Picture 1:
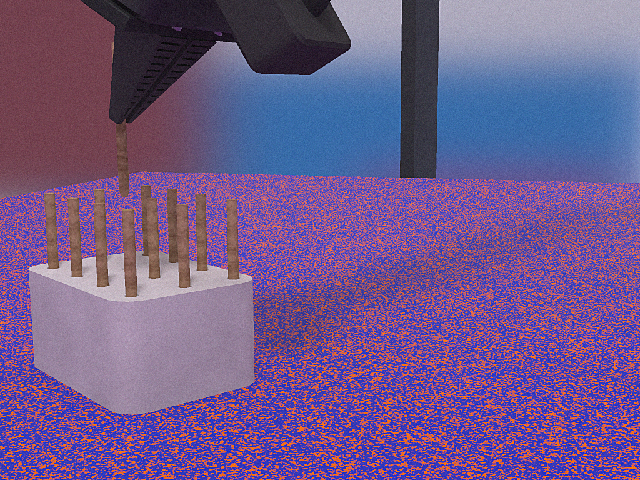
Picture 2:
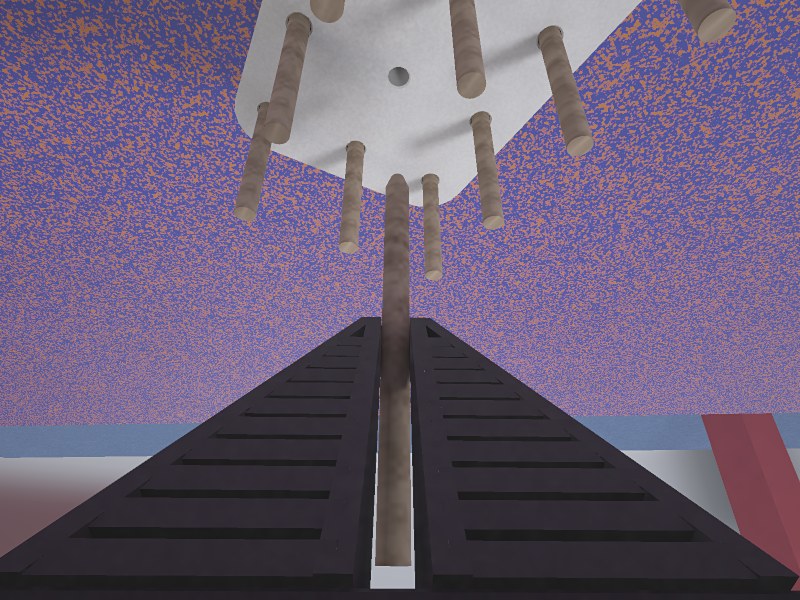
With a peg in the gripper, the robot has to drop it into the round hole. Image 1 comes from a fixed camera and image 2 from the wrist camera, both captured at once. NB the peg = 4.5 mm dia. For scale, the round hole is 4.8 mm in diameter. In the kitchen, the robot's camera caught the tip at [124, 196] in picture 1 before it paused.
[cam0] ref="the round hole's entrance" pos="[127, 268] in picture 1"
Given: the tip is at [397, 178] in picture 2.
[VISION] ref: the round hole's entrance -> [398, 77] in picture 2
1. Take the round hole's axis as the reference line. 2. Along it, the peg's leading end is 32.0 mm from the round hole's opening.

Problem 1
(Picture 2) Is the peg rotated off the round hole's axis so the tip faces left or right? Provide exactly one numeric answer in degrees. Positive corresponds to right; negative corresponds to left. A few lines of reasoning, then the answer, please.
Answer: Tip at [397, 178]
50 mm back along its center line: [394, 439]
If it were straight, that would be at [394, 438]
The difference has a component of 0.1 px right
At about 7.14 px/mm, that's 0.1 / 7.14 = 0.0 mm
Its rear end leans asin(0.0 / 50) = 0° that way
So: 0
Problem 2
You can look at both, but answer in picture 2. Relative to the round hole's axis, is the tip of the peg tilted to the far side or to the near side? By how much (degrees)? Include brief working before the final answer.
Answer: If it were straight, the peg would be seen about 45° from end-on
It's seen about 45° from end-on
Its rear end leans 45 - 45 = 0°
So: 0°
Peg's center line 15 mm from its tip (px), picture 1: [122, 162]
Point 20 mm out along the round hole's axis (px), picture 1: [125, 223]
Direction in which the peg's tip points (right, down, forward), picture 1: [0.01, 0.99, 0.17]
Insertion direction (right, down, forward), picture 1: [0.00, 0.98, 0.17]
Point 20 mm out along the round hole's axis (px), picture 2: [397, 136]
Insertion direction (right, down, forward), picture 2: [0.00, -0.86, 0.50]
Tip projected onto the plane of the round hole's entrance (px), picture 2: [398, 77]
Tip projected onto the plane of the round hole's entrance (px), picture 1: [127, 268]
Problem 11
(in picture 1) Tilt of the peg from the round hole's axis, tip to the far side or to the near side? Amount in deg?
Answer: 0°
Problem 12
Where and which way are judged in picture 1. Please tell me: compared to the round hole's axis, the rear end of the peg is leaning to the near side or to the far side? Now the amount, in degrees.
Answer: 0°
